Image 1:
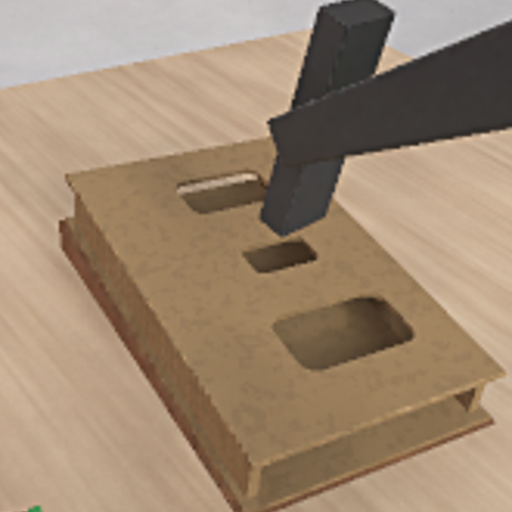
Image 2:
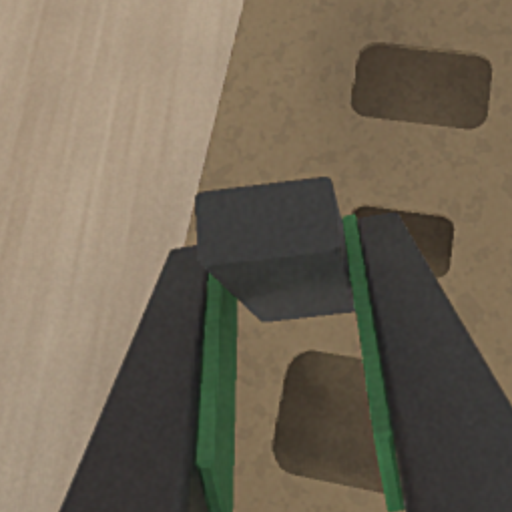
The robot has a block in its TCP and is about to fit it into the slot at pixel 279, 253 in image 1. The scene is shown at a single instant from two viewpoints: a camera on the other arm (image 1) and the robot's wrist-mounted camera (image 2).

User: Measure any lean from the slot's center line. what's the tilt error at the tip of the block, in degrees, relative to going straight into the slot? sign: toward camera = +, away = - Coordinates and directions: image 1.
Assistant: -3°
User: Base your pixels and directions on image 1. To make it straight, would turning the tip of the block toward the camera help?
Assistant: Yes
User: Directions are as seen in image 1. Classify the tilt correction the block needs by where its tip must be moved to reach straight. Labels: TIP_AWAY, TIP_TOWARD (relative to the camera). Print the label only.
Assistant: TIP_TOWARD
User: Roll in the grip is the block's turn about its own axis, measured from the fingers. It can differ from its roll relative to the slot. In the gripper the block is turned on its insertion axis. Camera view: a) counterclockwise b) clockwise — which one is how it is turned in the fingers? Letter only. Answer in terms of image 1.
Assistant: b
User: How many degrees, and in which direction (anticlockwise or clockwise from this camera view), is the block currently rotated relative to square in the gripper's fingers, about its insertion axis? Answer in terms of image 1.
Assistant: 2°, clockwise
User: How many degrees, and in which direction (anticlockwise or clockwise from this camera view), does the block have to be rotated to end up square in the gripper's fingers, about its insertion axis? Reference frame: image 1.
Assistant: 2°, anticlockwise
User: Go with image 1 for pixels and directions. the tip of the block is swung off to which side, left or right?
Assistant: left
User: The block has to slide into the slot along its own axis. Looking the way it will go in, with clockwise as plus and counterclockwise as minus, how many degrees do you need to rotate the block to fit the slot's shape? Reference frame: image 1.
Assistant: +16°
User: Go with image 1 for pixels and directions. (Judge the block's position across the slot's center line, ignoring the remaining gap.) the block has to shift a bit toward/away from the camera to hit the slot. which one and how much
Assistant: away, 22.7 mm
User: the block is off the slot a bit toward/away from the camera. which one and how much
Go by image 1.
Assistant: toward, 22.7 mm
